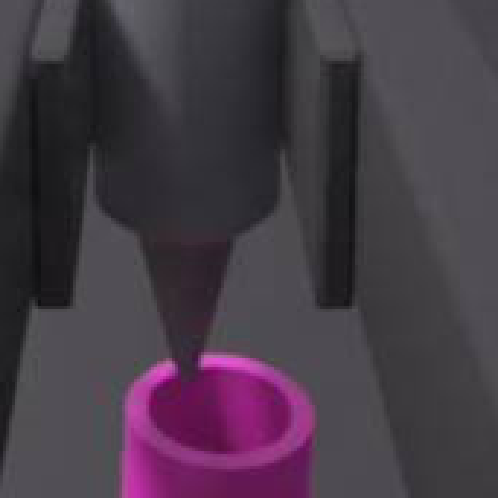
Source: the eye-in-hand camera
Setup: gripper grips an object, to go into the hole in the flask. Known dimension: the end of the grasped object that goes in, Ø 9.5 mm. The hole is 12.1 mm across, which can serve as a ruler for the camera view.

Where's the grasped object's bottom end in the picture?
(186,372)

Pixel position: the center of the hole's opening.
(219,407)

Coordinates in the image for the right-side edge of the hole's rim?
(292,413)

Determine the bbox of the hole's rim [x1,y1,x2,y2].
[147, 366, 293, 454]

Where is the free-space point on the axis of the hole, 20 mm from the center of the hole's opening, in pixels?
(230,175)

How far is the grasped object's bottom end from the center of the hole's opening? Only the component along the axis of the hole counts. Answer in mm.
2.9 mm

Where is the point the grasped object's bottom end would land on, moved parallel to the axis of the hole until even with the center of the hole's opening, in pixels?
(185,406)

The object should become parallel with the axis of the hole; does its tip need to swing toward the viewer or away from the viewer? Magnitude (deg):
4° toward

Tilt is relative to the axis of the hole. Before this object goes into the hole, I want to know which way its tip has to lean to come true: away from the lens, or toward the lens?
Toward the lens

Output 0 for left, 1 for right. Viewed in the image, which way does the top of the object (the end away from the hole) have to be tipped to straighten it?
1

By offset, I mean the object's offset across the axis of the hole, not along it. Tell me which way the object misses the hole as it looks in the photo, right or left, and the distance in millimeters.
Left, 2.9 millimeters

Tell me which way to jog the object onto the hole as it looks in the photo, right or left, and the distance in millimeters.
Right, 2.9 millimeters
